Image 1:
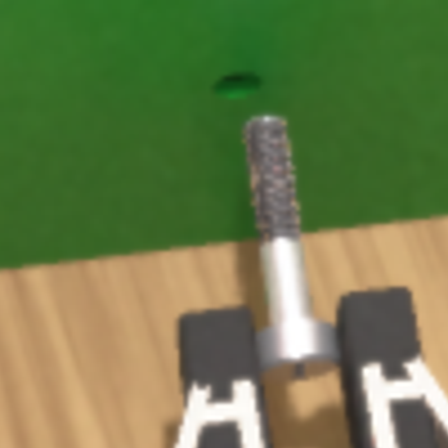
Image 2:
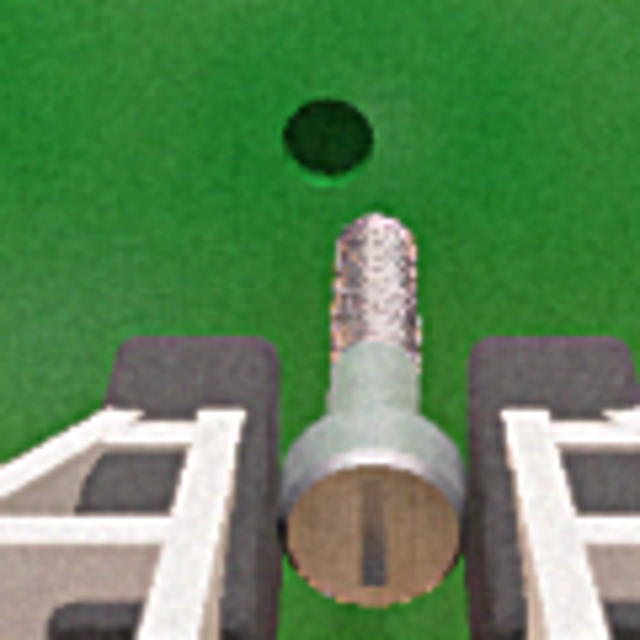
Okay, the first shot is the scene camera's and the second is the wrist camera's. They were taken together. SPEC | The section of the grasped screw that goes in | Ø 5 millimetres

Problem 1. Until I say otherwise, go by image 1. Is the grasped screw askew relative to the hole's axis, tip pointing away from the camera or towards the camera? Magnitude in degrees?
8° towards

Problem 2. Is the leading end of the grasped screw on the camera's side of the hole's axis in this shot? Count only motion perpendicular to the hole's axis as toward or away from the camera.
No

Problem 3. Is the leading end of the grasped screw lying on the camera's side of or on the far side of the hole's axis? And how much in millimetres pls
6.4 mm to the far side
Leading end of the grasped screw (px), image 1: x=263, y=123
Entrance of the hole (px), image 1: x=237, y=85
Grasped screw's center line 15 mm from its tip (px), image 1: x=281, y=249
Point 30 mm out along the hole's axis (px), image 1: x=275, y=329
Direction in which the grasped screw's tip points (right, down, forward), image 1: [-0.13, -0.93, 0.33]
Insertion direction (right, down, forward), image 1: [-0.14, -0.88, 0.45]
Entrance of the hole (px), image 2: x=328, y=142
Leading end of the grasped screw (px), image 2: x=374, y=250
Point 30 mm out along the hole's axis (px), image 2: x=316, y=340
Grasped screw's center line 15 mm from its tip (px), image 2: x=374, y=382
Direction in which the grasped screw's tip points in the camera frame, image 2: [0.00, -0.55, 0.84]
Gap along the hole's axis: 2.0 mm
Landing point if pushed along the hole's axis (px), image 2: x=374, y=238
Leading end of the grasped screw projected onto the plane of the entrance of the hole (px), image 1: x=261, y=108

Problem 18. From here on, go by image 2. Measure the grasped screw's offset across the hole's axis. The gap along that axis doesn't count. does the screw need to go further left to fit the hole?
yes

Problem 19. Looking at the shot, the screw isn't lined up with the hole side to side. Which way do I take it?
Left

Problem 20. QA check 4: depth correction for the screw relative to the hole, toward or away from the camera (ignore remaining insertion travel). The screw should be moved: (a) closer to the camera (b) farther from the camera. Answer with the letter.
a

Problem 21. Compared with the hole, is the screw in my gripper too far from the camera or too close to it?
It's too far from the camera.
